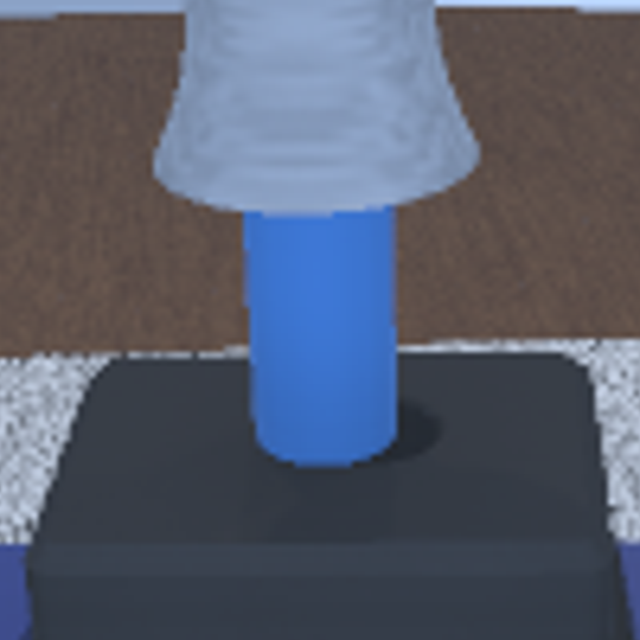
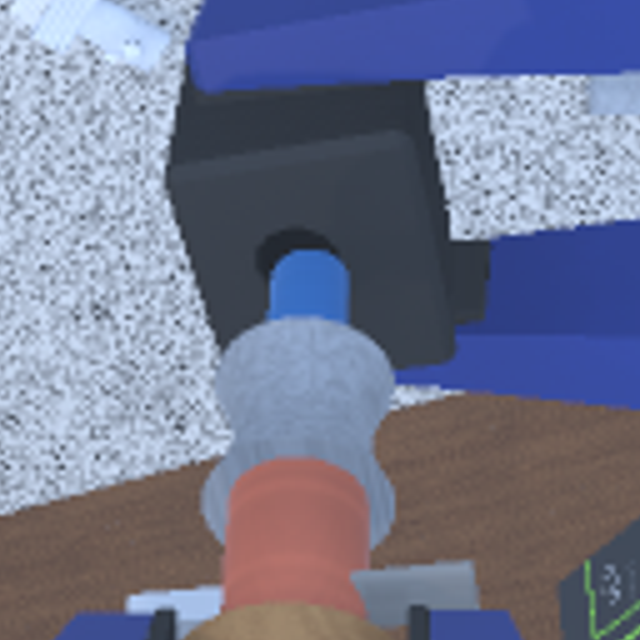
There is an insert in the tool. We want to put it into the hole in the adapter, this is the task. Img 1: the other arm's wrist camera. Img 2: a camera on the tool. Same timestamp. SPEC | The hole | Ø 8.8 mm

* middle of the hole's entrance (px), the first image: (366, 428)
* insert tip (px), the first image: (326, 433)
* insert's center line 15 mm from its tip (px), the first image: (317, 198)
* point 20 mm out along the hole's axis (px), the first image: (356, 111)
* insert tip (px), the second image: (310, 278)
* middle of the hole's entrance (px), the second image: (297, 262)
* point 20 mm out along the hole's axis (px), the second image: (289, 385)
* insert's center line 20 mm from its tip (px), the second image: (303, 402)
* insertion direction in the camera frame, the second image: [-0.02, -0.72, 0.69]
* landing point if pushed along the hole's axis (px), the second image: (310, 277)
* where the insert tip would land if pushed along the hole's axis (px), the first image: (326, 435)
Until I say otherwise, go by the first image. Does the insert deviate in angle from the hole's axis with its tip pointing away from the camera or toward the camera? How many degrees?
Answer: 0°
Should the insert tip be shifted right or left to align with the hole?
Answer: right
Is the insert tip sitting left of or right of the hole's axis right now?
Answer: left
